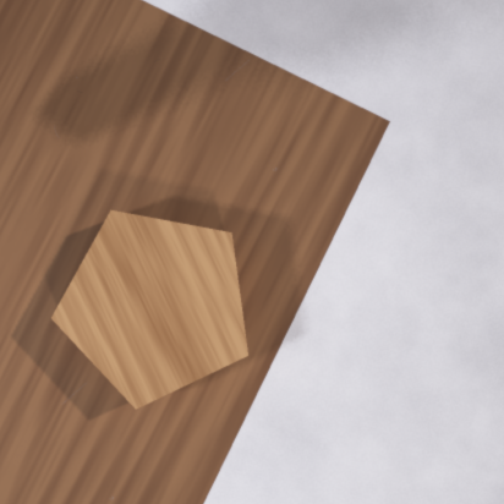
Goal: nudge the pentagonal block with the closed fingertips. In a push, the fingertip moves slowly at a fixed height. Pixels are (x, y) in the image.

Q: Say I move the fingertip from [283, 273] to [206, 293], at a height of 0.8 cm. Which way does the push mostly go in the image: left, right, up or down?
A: left

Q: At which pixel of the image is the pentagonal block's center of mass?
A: [155, 303]

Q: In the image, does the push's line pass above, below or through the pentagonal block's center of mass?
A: Through it

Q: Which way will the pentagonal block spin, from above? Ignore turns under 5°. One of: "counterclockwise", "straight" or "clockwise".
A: straight
